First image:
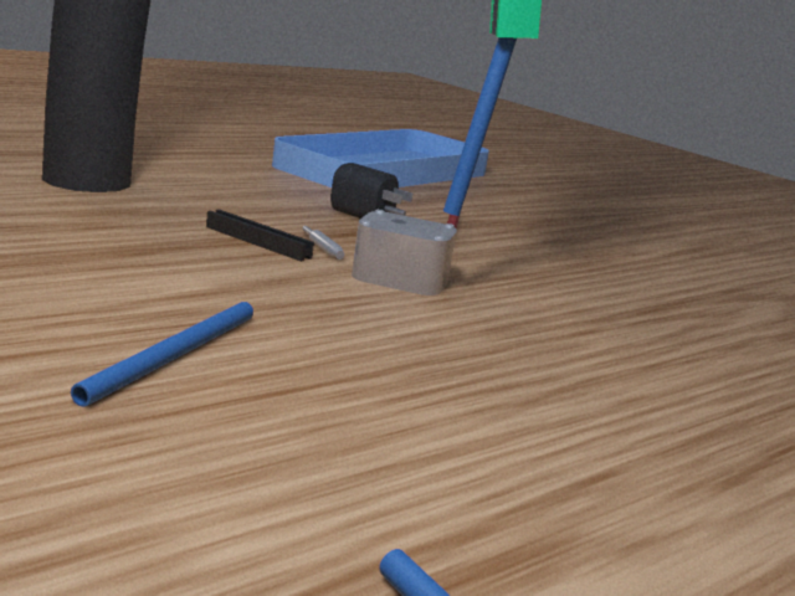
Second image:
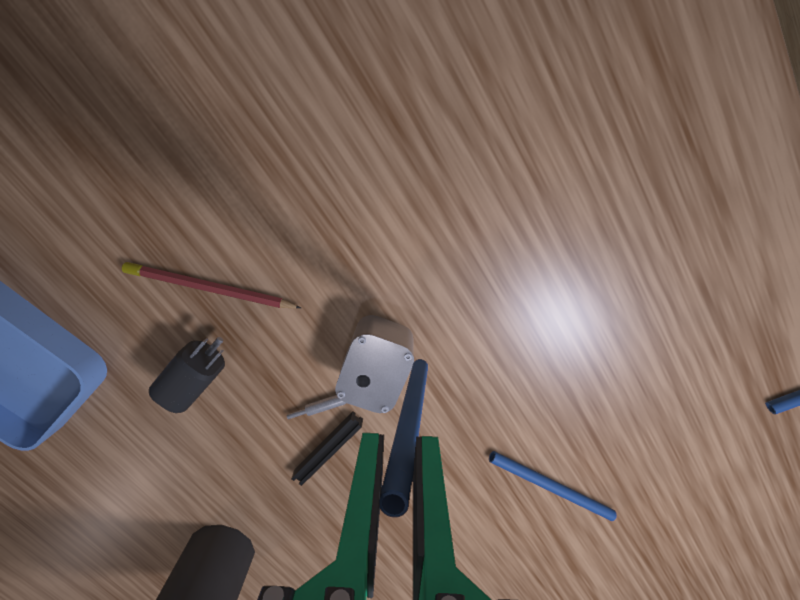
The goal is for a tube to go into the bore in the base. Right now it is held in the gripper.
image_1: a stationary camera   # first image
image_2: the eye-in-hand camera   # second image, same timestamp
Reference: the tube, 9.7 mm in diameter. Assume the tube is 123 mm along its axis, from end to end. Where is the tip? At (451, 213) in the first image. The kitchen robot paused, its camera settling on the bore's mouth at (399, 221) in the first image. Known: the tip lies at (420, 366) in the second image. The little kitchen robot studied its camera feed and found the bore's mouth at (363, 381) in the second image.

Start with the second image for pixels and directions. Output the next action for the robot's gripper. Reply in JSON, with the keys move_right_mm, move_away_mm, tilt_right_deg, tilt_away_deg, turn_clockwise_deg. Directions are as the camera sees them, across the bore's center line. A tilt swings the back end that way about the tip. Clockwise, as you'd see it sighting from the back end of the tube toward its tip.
{"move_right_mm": -35.5, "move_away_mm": 25.0, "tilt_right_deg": 6, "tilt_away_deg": 9, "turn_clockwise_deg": 0}
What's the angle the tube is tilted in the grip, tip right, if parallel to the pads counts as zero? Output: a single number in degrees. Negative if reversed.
6
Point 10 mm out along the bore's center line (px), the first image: (401, 205)
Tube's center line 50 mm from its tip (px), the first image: (479, 126)
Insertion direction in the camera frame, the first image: [-0.15, 0.93, 0.33]
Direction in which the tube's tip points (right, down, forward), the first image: [-0.30, 0.93, 0.20]
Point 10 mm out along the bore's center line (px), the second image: (361, 389)
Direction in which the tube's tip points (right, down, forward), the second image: [0.12, -0.19, 0.98]
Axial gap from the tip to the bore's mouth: 18 mm
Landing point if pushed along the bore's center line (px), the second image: (419, 352)
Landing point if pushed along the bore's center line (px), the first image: (446, 243)
